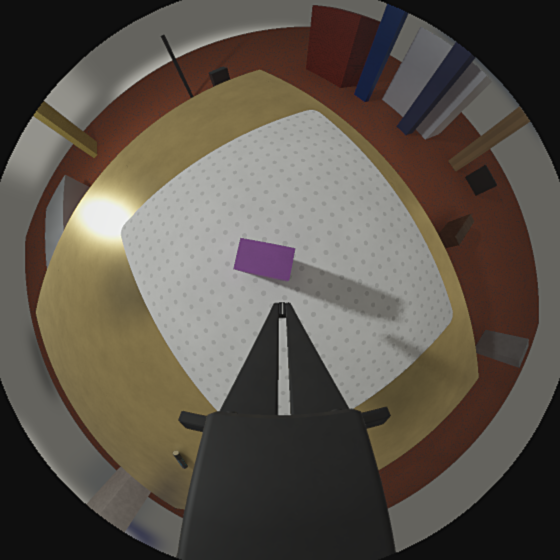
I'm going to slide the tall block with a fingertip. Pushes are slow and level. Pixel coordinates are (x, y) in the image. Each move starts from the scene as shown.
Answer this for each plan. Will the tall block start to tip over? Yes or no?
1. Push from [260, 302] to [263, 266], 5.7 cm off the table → Yes
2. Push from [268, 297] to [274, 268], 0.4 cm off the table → No
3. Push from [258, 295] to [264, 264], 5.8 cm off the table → Yes
